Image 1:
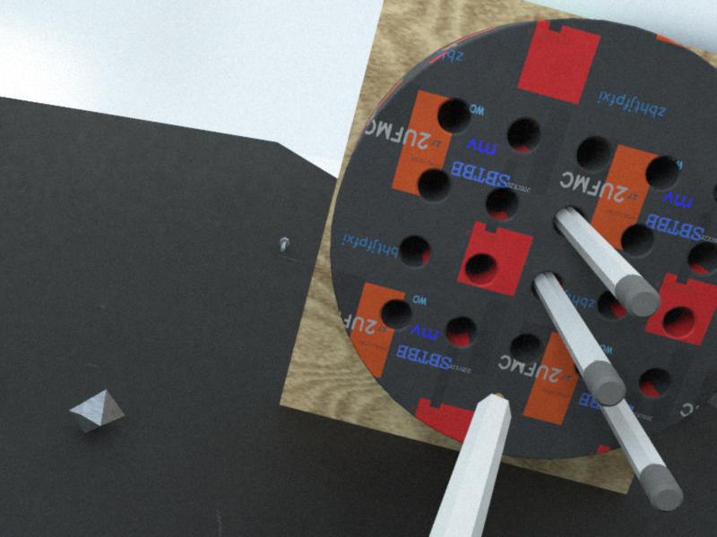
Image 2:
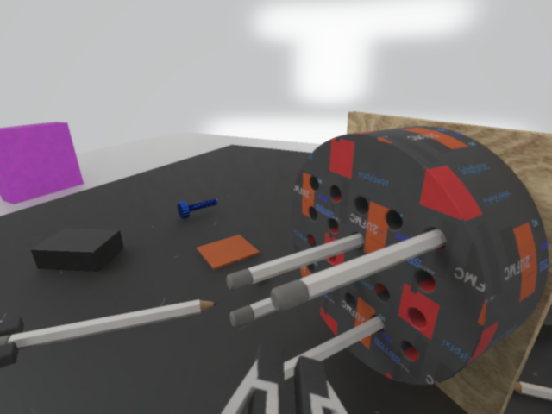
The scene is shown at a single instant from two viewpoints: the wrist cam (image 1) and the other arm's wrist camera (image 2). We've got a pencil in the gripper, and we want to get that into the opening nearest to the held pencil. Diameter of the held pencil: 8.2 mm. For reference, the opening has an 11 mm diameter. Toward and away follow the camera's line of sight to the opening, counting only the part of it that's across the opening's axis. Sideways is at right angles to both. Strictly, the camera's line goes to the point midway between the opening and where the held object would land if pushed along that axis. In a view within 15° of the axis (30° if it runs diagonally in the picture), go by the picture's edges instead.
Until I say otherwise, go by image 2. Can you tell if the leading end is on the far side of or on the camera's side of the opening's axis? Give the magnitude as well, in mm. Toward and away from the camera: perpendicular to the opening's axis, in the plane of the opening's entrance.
far side, 6.3 mm
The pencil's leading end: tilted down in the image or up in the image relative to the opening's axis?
down
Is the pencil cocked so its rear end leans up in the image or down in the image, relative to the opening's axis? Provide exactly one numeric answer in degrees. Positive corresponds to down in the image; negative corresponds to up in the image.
-8
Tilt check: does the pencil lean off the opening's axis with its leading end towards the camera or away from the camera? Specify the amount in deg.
towards, 11°
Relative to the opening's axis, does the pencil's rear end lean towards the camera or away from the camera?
away
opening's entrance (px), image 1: [481, 270]
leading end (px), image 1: [499, 394]
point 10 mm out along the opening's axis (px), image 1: [484, 278]
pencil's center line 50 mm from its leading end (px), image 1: [470, 489]
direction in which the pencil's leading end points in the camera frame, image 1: [0.27, -0.21, 0.94]
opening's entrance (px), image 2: [330, 255]
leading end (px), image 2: [217, 303]
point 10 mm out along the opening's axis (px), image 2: [319, 259]
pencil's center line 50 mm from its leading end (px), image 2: [128, 320]
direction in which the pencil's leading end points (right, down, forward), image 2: [0.96, -0.12, 0.25]
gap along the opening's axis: 84.9 mm
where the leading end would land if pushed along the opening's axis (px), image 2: [328, 263]
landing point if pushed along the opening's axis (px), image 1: [470, 289]
